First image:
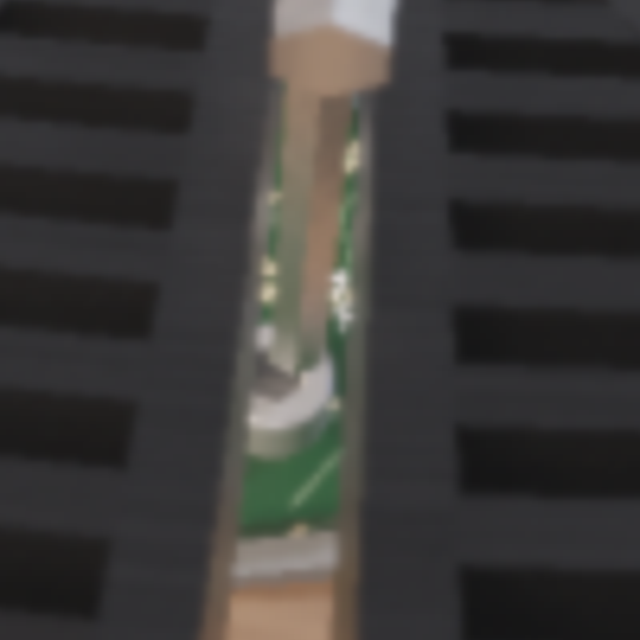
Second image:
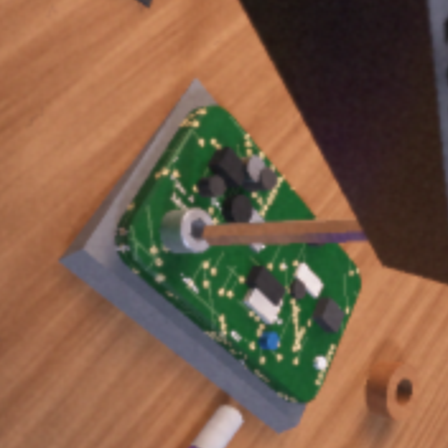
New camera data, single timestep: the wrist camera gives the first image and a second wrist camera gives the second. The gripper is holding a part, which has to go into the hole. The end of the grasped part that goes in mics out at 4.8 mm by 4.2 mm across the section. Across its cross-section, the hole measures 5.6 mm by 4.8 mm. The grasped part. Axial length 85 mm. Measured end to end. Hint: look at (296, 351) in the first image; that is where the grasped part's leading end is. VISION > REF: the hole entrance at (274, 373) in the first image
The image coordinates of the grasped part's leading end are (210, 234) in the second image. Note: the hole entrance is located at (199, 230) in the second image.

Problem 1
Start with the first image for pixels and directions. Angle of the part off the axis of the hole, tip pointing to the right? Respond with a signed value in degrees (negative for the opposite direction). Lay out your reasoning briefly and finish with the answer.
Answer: Tip at (296, 351)
30 mm back along its center line: (314, 154)
If it were straight, that would be at (310, 160)
The difference has a component of 3.6 px to the right
At about 15.13 px/mm, that's 3.6 / 15.13 = 0.2 mm
Its rear end leans asin(0.2 / 30) = 0° that way
Final answer: 0

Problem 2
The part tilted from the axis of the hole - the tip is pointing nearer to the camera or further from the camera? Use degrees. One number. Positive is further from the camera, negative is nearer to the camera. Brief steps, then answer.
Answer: Tip at (296, 351)
30 mm back along its center line: (314, 154)
If it were straight, that would be at (310, 160)
The difference has a component of 6.2 px further from the camera
At about 12.77 px/mm, that's 6.2 / 12.77 = 0.5 mm
Its rear end leans asin(0.5 / 30) = 1° that way, so its tip points nearer to the camera
Final answer: -1

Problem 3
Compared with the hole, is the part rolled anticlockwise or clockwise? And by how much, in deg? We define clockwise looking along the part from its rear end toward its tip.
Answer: Unclear from this view: somewhere between 29° clockwise and 0°. A closer look or another angle would help.
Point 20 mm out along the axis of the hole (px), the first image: (280, 259)
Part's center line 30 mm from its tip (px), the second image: (323, 230)
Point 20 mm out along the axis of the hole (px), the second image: (270, 226)
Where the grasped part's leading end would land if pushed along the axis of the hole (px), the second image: (195, 235)
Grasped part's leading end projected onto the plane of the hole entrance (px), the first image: (295, 374)

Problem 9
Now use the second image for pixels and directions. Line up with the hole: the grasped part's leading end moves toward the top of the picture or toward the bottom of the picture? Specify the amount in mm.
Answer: Up, 1.0 mm

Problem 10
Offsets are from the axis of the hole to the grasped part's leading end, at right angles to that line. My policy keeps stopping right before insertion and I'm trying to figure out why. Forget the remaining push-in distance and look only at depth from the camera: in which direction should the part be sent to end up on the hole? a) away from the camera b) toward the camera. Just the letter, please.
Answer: a

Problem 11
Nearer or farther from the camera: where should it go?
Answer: farther
